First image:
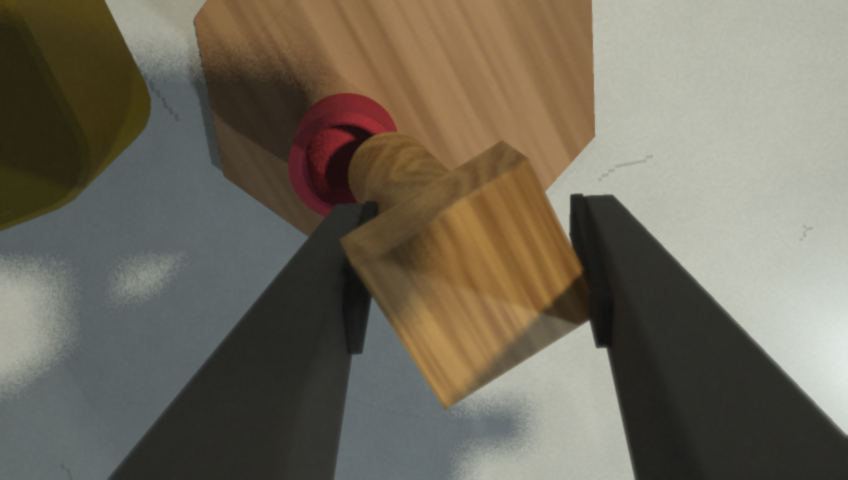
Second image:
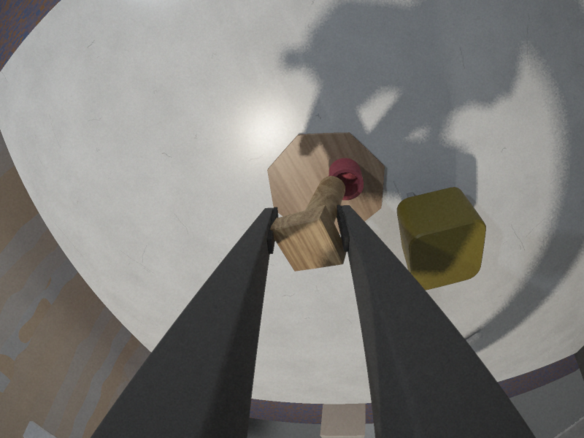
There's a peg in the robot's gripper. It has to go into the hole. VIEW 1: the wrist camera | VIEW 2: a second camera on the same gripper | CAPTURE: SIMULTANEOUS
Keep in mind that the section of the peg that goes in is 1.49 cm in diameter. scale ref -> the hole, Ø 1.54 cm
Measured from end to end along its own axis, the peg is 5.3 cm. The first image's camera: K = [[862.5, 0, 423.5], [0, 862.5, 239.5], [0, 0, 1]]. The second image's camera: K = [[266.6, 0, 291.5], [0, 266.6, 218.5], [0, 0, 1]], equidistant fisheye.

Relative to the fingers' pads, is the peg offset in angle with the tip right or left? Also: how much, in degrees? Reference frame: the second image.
17° right

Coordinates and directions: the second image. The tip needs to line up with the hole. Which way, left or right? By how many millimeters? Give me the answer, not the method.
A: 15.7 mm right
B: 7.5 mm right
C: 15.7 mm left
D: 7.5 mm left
B

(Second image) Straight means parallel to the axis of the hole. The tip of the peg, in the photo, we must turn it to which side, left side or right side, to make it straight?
left

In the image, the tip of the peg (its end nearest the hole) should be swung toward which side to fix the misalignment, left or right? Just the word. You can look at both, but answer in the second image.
left
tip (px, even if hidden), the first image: (387, 170)
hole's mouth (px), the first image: (345, 167)
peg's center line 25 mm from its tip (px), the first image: (425, 216)
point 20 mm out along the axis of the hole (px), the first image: (340, 204)
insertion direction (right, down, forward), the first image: [-0.05, -0.36, 0.93]
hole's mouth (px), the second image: (346, 185)
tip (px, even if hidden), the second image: (332, 186)
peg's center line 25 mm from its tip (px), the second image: (322, 210)
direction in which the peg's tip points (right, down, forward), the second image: [0.33, -0.56, 0.76]
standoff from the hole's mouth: 2.4 mm
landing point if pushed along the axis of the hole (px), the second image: (332, 184)
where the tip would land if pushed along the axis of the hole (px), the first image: (387, 166)
